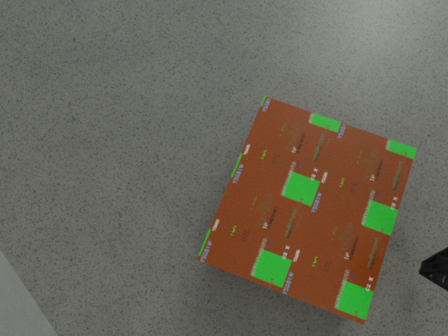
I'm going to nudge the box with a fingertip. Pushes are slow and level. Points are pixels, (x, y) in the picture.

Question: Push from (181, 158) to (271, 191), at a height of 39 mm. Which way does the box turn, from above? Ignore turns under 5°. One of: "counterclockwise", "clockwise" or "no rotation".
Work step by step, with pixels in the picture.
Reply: In the picture, it goes mostly right.
The center of mass is at (306, 208).
The push's line passes through the center of mass.
Pushing right, through the center of mass, slides it with almost no turn.
Answer: no rotation
